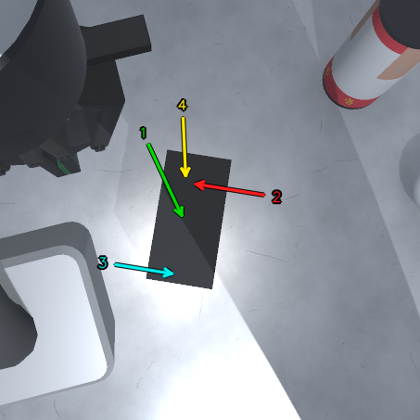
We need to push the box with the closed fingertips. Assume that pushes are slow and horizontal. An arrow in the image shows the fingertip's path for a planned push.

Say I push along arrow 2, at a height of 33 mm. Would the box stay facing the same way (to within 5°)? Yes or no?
No
